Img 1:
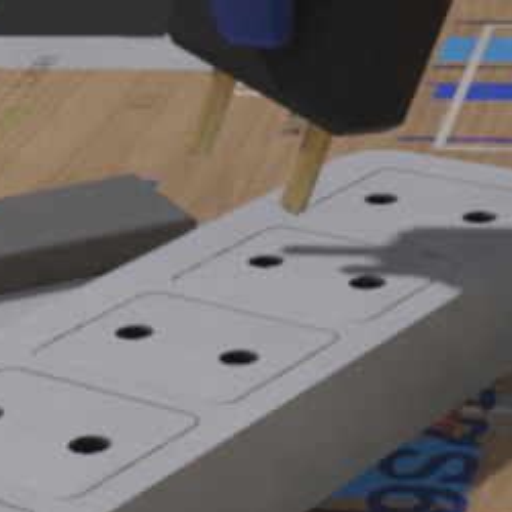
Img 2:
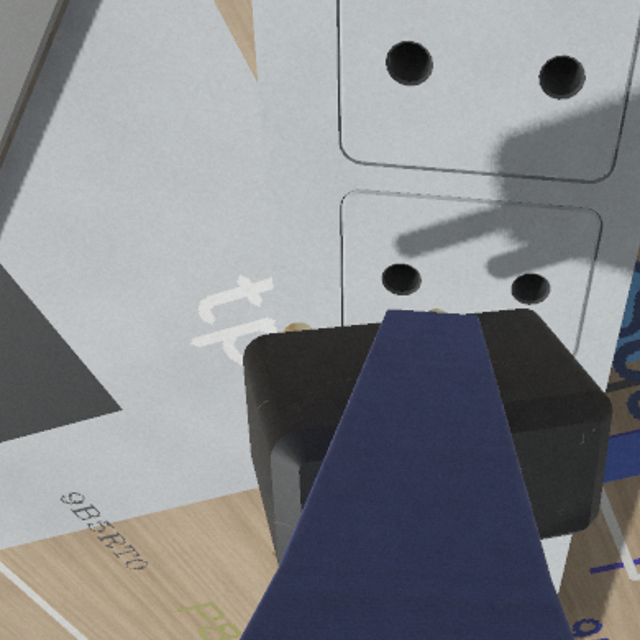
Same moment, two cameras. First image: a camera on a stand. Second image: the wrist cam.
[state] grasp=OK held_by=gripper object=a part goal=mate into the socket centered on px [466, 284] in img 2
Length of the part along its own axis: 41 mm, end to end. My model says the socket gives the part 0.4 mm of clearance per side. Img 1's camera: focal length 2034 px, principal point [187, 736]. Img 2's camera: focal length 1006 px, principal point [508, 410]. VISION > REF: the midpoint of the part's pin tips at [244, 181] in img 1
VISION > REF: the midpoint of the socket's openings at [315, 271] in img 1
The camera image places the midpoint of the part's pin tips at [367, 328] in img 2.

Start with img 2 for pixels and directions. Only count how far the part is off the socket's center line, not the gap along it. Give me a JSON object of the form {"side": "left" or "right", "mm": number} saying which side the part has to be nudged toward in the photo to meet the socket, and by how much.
{"side": "right", "mm": 13.5}

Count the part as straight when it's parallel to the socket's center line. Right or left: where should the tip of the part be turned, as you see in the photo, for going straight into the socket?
right

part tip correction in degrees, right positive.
17

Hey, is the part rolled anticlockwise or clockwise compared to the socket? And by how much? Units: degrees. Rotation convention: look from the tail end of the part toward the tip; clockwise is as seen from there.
0°

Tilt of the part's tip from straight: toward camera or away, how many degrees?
Away, 14°

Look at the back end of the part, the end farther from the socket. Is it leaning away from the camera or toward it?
Toward it

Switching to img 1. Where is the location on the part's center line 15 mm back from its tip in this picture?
[277, 89]

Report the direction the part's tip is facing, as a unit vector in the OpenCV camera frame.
[-0.33, 0.79, 0.52]

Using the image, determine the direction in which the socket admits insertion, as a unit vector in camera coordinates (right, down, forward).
[0.06, 0.83, 0.55]

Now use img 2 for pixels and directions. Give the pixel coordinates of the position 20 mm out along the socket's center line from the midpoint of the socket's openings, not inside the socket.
[464, 376]

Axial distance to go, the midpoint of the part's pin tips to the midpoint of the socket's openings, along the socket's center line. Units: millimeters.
12.0 mm

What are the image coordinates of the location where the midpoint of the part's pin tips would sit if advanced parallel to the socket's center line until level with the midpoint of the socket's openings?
[374, 275]

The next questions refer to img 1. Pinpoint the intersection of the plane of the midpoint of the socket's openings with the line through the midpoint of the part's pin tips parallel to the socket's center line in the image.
[247, 256]
